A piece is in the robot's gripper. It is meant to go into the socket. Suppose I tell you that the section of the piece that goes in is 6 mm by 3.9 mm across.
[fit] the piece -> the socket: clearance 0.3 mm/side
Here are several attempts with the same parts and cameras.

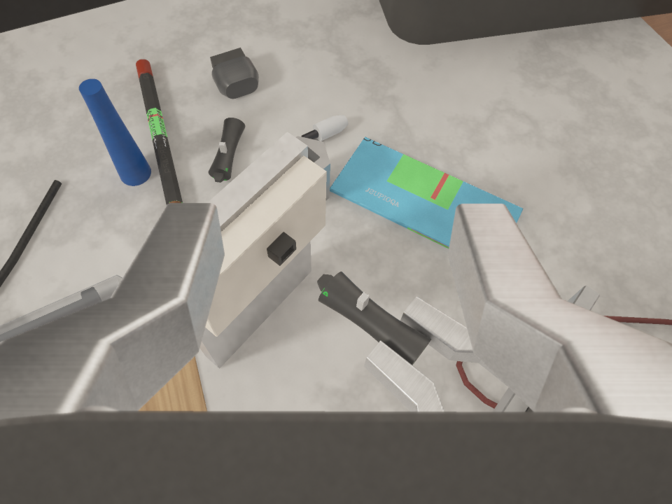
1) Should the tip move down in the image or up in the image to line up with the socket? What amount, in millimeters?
0.0 mm
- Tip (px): (320,278)

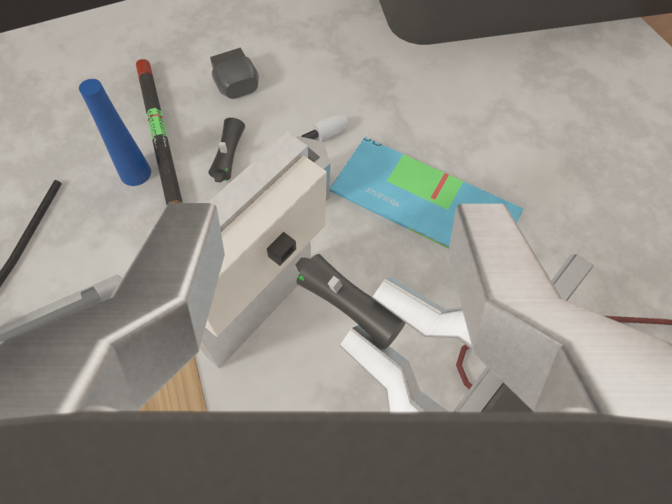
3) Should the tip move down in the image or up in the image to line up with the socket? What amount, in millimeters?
0.0 mm
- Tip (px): (298,262)

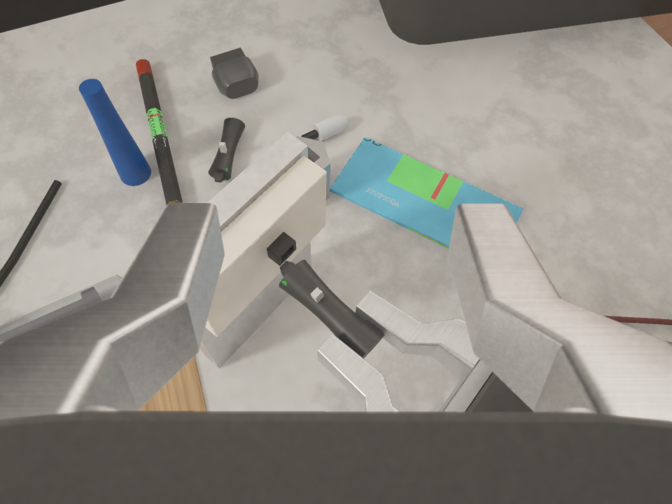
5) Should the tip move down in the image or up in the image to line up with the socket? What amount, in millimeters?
Up, 4.3 mm
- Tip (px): (283,264)

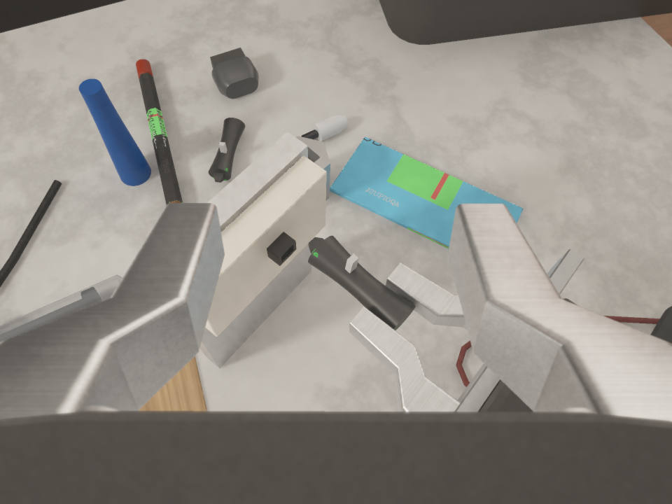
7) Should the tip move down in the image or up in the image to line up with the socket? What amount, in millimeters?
Down, 9.0 mm
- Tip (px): (311,241)

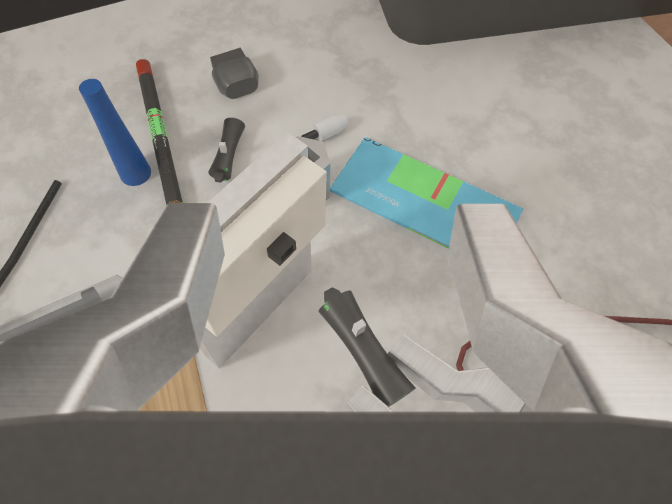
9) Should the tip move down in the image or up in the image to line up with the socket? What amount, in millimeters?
Up, 1.7 mm
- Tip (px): (328,290)

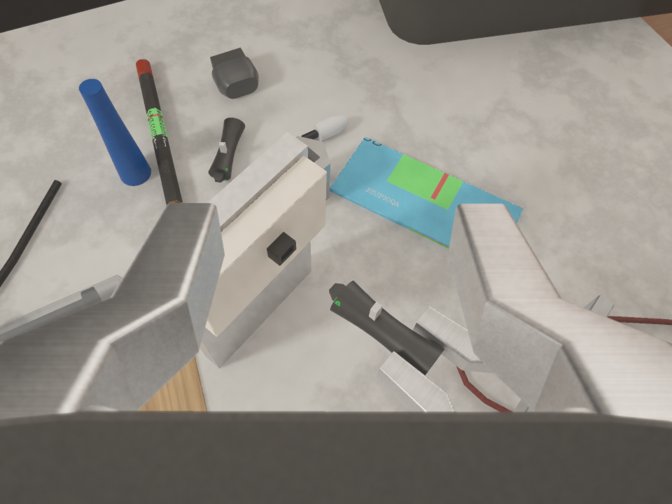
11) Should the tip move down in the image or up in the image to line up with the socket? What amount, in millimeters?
0.0 mm
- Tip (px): (331,287)

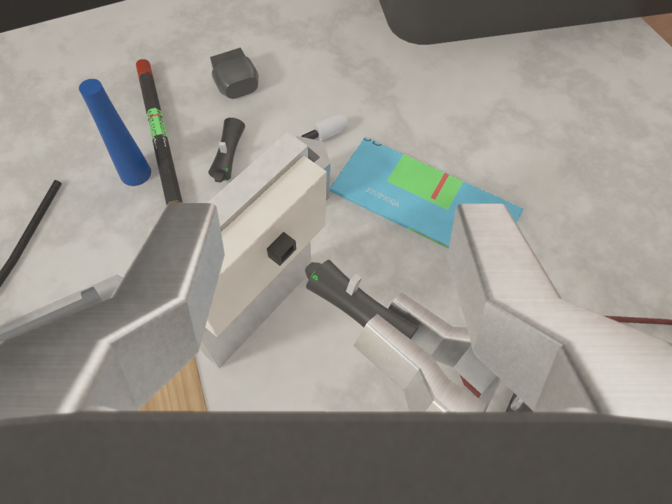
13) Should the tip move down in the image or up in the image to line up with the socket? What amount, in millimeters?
Down, 0.8 mm
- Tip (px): (308,266)

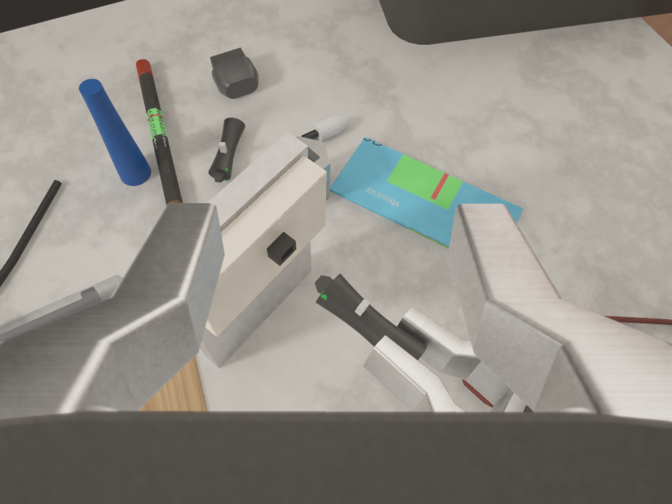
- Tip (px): (318,279)
